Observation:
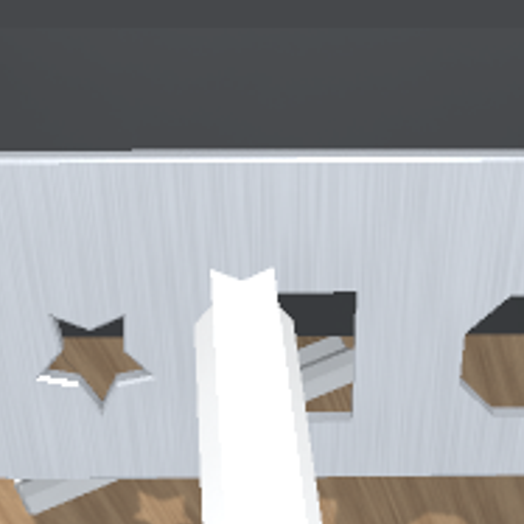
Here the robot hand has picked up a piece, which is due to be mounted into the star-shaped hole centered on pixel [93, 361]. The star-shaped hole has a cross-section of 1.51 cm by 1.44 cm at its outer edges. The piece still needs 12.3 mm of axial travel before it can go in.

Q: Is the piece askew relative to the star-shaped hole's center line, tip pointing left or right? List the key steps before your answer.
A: Tip at (243, 306)
30 mm back along its center line: (256, 453)
If it were straight, that would be at (239, 454)
The difference has a component of 16.8 px right
At about 9.51 px/mm, that's 16.8 / 9.51 = 1.8 mm
Its tail end leans asin(1.8 / 30) = 3° that way, so its tip points left
=> Left
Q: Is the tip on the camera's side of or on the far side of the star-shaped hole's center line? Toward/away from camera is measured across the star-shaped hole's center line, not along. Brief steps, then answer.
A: Tip at (243, 306), star-shaped hole at (93, 361)
Gap along the axis ≈ 12.3 mm
Pushed straight in, it lands at (244, 256)
Its miss has a component of 126.9 px towards the camera
Scale that way ≈ 6.89 px/mm
Offset = 126.9 / 6.89 = 18.4 mm
=> Camera's side
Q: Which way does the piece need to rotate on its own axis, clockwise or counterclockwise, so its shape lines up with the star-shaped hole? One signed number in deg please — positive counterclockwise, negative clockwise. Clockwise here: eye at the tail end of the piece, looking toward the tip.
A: 0
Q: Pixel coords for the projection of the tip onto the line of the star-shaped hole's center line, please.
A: (84, 413)
